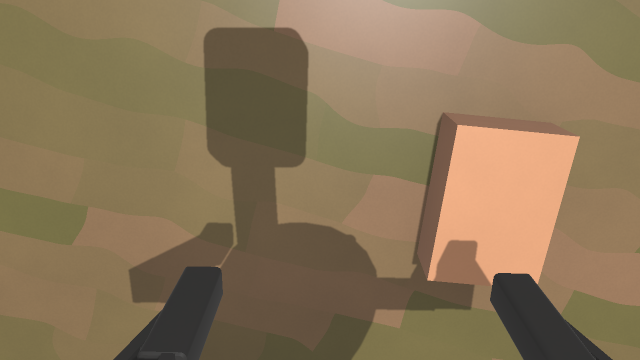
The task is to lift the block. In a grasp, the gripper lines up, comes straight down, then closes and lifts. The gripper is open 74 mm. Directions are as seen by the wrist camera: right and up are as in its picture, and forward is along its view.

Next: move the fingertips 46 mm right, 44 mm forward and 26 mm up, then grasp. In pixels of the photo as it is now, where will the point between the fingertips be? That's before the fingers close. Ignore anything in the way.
(471, 186)

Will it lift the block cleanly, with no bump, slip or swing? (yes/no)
yes
